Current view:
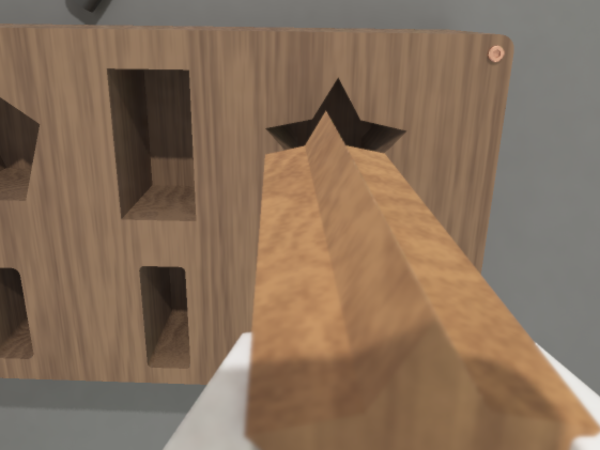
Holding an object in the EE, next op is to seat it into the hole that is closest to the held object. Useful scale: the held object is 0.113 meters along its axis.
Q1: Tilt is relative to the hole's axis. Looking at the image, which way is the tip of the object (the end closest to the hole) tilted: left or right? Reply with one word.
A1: left
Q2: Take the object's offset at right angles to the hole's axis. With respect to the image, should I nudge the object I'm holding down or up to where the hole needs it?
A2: up
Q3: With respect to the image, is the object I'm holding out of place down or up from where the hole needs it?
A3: down
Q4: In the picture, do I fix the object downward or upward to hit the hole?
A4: Fix it upward in the picture.
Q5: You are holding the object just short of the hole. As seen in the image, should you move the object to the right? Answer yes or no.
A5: Yes
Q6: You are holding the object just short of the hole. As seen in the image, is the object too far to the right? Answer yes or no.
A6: No
